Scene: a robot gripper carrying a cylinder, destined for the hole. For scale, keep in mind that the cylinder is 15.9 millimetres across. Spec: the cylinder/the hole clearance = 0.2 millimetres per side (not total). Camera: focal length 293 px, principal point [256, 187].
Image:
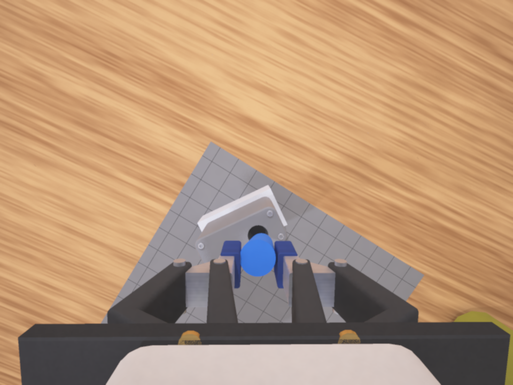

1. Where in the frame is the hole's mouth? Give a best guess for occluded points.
[258, 235]

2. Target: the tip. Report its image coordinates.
[261, 245]

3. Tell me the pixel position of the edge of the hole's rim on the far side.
[259, 245]

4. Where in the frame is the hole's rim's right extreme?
[268, 234]

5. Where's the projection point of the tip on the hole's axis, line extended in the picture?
[259, 246]

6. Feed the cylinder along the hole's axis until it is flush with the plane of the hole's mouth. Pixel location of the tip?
[259, 233]

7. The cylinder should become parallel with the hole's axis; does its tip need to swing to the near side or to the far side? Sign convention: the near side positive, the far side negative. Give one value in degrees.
13.3

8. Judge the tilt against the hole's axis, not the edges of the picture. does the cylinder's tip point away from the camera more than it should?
yes
